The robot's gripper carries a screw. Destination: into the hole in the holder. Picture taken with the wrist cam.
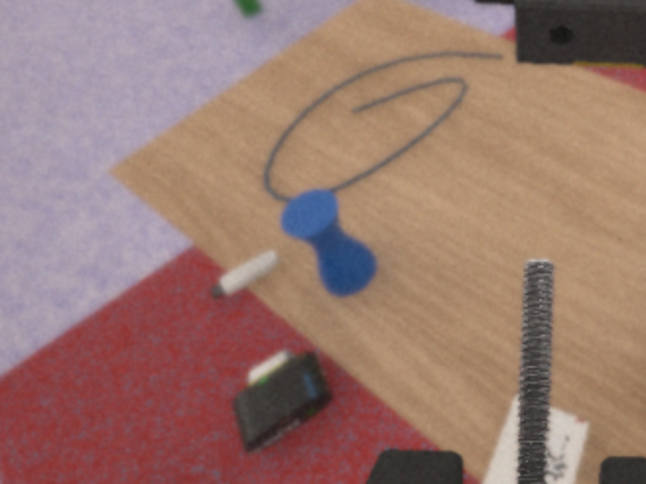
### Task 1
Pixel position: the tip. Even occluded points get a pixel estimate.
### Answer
(539, 263)

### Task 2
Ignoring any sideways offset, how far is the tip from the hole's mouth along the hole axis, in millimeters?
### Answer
49.0 mm

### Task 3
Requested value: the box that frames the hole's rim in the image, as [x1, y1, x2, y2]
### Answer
[548, 27, 573, 46]

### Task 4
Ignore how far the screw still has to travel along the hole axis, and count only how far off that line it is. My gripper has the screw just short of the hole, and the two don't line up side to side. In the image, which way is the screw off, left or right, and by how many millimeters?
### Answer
Left, 2.6 mm

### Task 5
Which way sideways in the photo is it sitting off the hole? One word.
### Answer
left

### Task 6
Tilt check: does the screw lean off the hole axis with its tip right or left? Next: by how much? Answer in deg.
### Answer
0 degrees

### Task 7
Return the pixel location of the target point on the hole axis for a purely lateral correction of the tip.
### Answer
(556, 263)

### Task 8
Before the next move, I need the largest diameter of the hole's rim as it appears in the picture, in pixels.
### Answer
26 px

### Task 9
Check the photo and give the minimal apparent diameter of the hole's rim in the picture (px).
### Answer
18 px

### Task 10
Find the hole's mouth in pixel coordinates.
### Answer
(561, 37)

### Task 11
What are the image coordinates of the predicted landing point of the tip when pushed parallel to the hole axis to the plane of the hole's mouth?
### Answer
(548, 37)

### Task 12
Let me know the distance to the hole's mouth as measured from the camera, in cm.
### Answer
11.2 cm

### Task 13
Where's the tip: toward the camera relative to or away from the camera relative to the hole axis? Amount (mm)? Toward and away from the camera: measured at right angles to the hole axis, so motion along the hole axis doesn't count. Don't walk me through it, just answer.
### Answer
away, 0.3 mm

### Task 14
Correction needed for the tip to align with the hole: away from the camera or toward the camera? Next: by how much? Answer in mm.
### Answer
toward, 0.3 mm

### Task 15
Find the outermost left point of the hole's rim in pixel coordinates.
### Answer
(548, 36)
